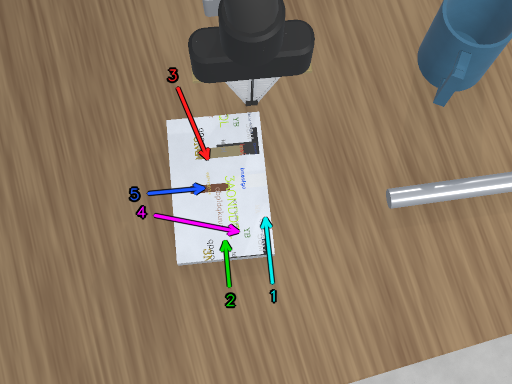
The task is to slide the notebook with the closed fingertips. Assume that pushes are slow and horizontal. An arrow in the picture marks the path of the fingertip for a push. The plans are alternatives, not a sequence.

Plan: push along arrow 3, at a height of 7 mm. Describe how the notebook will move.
It slides along with almost no turn.

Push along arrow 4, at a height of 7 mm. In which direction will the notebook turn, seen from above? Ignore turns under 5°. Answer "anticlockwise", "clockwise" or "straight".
anticlockwise

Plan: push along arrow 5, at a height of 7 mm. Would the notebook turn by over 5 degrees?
No.

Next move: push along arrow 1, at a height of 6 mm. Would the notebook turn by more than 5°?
Yes
